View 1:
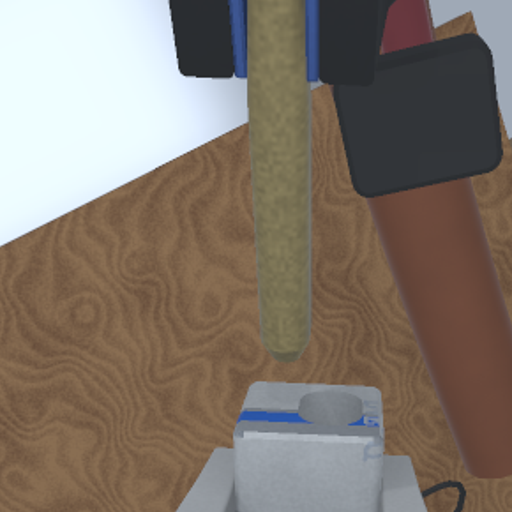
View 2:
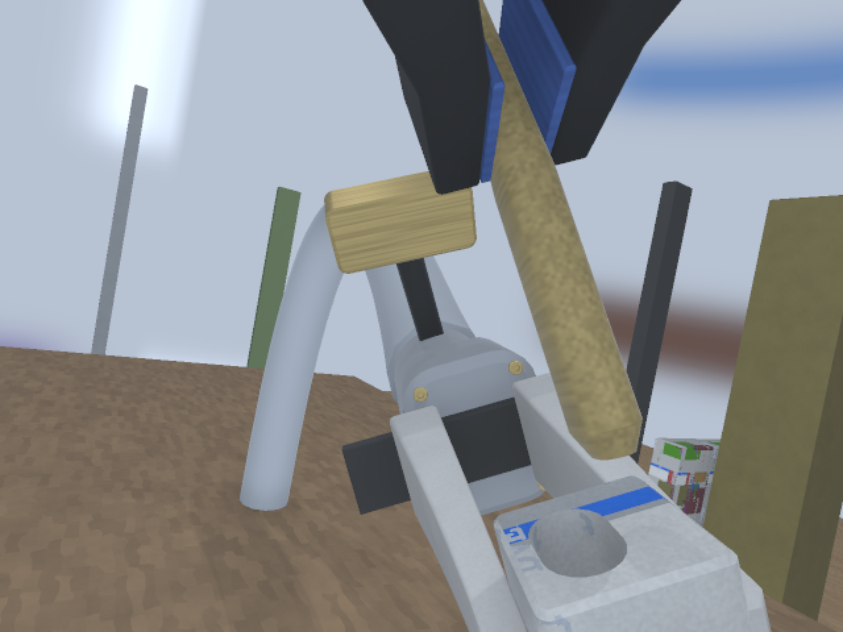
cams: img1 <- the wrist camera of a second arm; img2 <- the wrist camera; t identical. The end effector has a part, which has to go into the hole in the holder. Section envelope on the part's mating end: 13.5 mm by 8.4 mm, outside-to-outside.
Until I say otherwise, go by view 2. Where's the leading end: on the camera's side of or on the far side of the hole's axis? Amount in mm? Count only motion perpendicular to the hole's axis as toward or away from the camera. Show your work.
View 2: leading end at (613, 454), hole at (574, 539)
View 1: leading end at (287, 349), hole at (330, 407)
Let g be the gap along the axis, d the offset away from view 2's camera, and s the offset to the right in view 2
s ≈ 7.8 mm
In view 2 it looks 10.0 mm out along the axis: 0.85 g + 0.53 d - 0.03 s = 10.0
In view 1 it looks 10.0 mm out along the axis: 0.92 g - 0.36 d + 0.12 s = 10.0
Solving: g = 10.7 mm, d = 2.2 mm
=> 2.2 mm to the far side
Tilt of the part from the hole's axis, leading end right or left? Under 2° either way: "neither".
Right
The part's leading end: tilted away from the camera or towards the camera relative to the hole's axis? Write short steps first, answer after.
If it were straight, the part would be seen about 65° from end-on
It's seen about 81° from end-on
Its back end leans 81 - 65 = 16° away from the camera, so its leading end points towards the camera
=> Towards
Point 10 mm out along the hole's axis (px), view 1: (332, 355)
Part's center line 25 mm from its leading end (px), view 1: (283, 214)
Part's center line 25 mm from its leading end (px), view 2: (558, 287)
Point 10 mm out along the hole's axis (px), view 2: (559, 474)
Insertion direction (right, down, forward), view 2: [0.25, 0.96, 0.11]
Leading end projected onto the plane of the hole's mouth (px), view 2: (629, 523)
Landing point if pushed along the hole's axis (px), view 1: (286, 404)
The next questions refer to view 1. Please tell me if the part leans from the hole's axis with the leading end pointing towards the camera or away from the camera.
Away
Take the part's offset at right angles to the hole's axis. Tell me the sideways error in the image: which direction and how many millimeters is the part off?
Left, 8.1 mm
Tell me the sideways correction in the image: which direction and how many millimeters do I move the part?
Right, 8.1 mm
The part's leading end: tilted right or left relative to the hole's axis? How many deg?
1° right
